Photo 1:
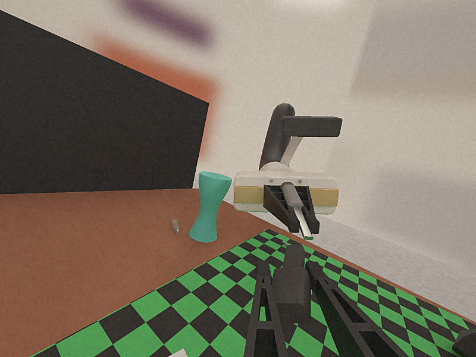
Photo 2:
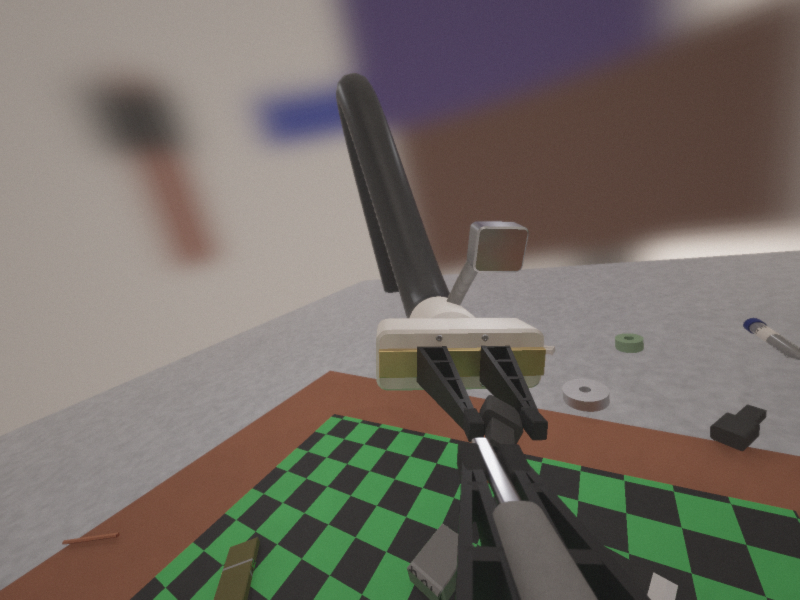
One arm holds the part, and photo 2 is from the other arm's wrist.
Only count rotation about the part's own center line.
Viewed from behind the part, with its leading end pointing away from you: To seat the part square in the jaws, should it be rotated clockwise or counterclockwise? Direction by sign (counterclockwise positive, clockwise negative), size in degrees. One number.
-26.4
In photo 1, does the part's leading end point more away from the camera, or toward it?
Away
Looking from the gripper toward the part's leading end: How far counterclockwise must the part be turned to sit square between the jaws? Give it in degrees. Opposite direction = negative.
-26.4
